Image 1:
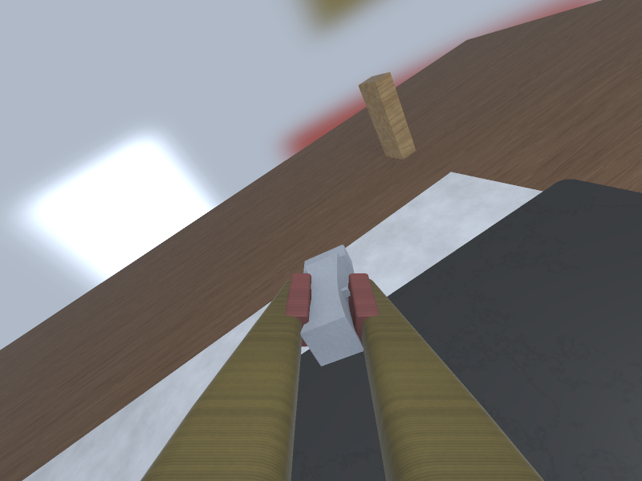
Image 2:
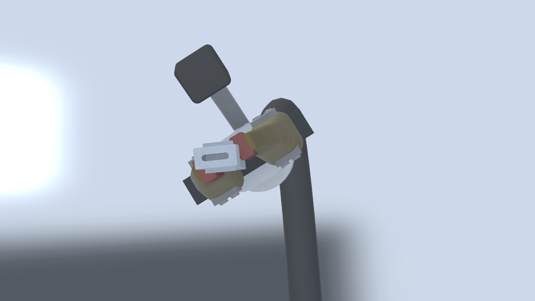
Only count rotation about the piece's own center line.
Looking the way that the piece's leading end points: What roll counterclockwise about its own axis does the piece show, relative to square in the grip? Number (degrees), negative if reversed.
26

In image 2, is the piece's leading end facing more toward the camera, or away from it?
Toward
